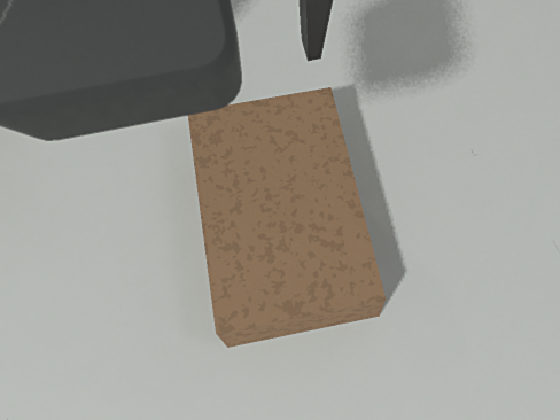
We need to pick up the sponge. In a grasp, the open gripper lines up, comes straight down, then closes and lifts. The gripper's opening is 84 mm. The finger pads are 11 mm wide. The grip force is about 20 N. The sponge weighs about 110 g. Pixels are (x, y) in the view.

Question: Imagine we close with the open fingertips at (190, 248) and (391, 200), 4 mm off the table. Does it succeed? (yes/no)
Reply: yes
